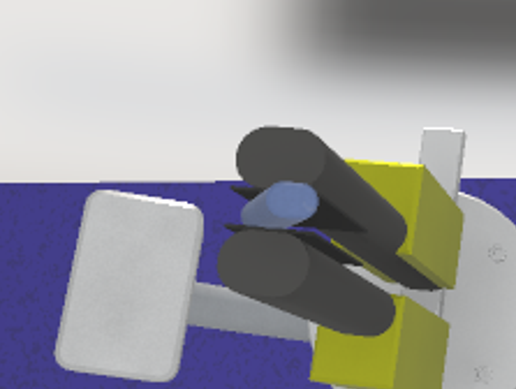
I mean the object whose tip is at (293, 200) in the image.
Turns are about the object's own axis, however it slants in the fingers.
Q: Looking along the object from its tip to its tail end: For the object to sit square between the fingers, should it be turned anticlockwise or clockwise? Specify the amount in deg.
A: clockwise, 6°

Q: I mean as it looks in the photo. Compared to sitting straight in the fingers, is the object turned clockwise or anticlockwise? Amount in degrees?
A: anticlockwise, 6°
